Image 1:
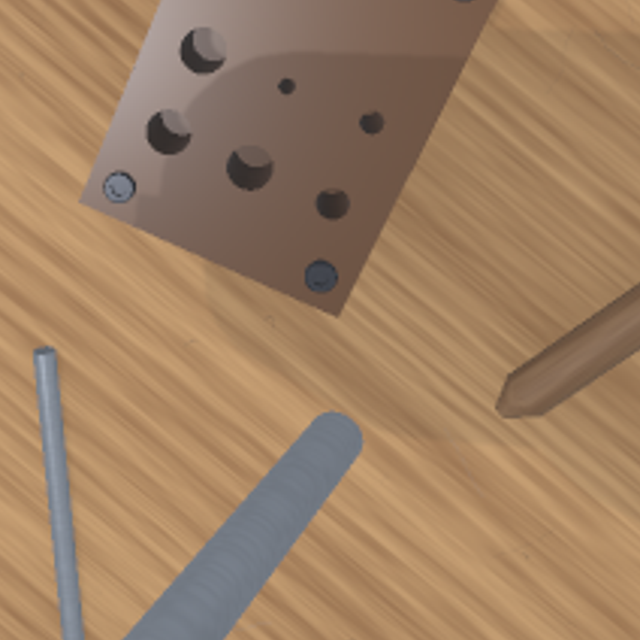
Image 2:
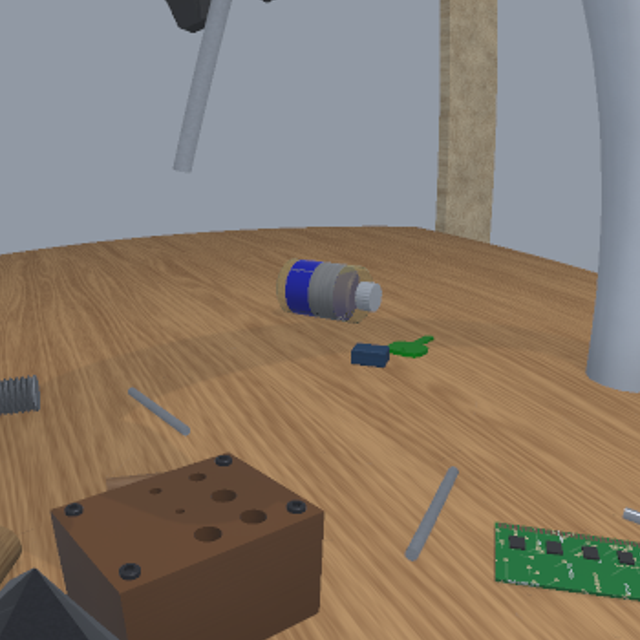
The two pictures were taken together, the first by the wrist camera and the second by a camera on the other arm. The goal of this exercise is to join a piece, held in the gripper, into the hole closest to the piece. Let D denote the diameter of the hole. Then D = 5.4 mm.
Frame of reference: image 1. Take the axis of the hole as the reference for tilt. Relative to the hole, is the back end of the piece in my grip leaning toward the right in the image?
No
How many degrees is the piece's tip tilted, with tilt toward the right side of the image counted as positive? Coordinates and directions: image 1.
17°
